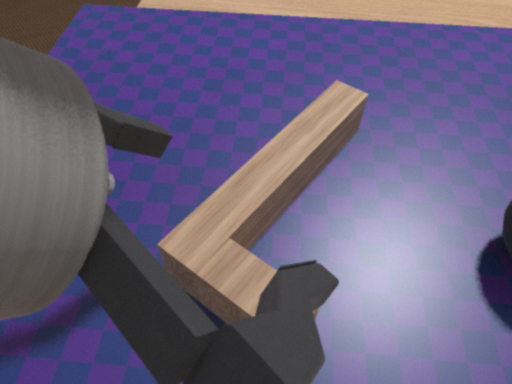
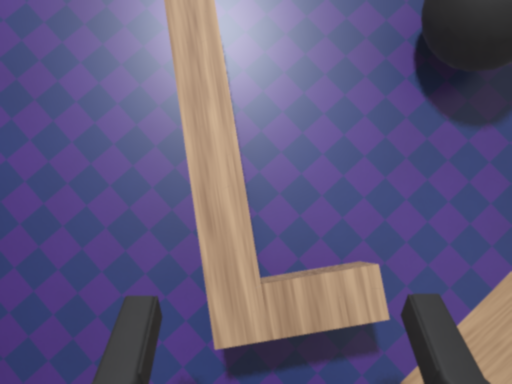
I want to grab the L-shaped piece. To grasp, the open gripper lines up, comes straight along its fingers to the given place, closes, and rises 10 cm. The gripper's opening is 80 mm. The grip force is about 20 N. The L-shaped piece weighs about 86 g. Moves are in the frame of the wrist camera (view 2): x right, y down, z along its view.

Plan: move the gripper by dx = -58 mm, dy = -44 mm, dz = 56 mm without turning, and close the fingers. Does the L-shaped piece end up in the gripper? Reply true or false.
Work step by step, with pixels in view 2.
Open fingertips: (64, 178) and (236, 178)
Their height above the table: 15 mm
Way in: a finger hits the L-shaped piece at (251, 225).
Answer: false

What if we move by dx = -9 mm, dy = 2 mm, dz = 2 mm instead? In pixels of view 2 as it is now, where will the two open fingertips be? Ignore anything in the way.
(134, 310) and (375, 308)

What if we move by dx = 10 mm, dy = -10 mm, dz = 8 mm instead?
(195, 269) and (425, 268)

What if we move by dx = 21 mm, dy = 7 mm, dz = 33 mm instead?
(230, 301) and (426, 300)

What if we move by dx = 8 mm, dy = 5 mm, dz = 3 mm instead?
(184, 320) and (423, 318)

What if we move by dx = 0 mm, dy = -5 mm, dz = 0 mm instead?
(160, 290) and (403, 289)

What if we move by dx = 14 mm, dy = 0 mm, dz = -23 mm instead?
(192, 329) and (486, 327)
